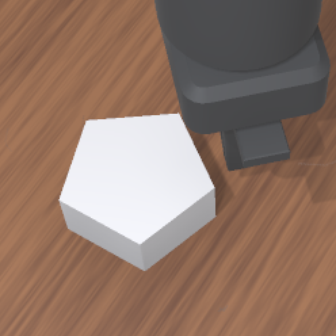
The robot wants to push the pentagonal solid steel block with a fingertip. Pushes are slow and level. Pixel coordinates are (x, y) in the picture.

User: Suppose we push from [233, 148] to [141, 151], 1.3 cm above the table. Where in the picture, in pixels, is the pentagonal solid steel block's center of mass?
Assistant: [138, 187]

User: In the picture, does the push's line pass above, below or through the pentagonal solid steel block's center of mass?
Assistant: Above it

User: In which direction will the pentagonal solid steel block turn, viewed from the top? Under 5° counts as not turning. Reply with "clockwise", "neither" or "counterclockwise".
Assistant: counterclockwise
